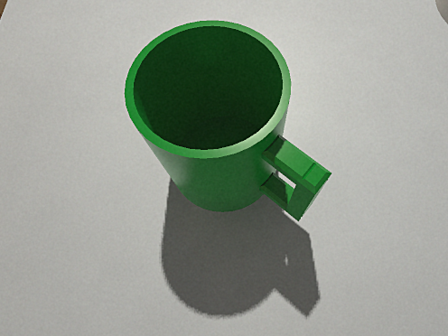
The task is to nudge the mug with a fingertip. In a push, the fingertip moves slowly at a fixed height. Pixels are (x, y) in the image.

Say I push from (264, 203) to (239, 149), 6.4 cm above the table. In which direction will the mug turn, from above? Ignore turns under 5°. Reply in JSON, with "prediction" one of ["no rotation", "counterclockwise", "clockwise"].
{"prediction": "no rotation"}
